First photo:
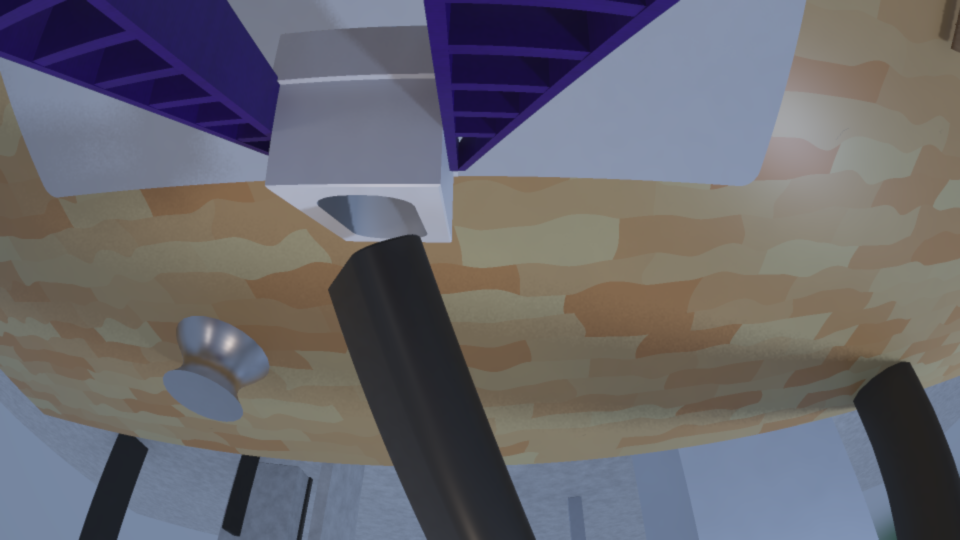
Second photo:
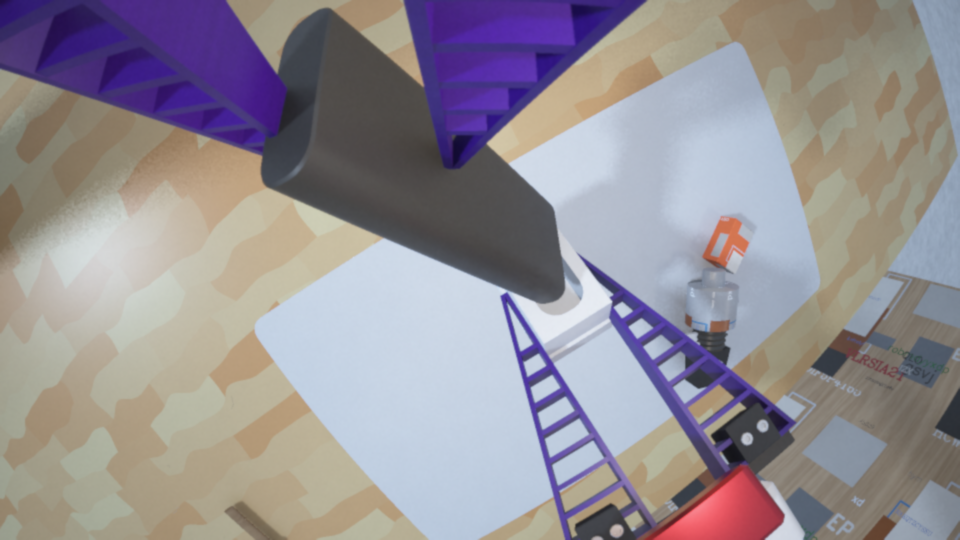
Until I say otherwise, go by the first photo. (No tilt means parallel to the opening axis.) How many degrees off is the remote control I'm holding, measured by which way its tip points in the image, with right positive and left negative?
-21°
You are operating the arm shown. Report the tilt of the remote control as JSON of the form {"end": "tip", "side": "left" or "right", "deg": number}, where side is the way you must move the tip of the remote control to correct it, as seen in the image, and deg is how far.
{"end": "tip", "side": "right", "deg": 21}
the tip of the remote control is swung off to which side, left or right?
left
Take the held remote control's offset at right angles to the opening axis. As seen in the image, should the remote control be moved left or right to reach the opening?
Right
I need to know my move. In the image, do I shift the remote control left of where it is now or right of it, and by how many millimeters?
Right of it, 2 mm
